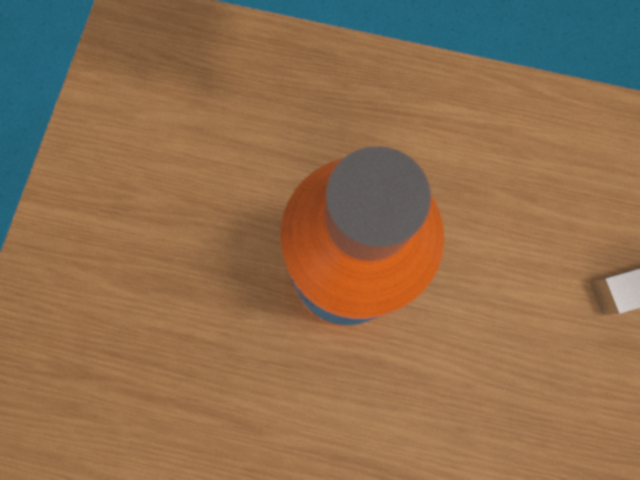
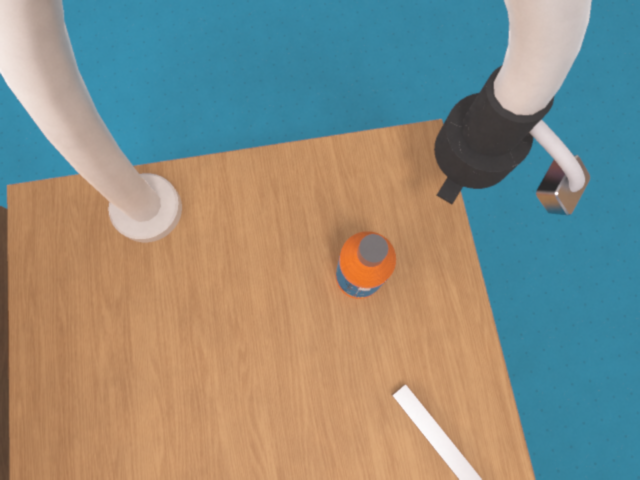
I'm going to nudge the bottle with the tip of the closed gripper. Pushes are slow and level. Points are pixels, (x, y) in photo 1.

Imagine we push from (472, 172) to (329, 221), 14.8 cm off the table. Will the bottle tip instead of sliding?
Yes.
